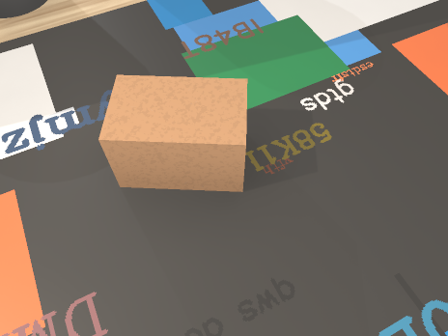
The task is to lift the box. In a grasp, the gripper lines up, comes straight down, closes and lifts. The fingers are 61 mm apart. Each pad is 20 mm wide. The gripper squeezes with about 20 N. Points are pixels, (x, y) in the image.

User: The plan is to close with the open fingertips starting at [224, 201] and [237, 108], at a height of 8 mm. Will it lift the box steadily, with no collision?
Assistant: Yes.
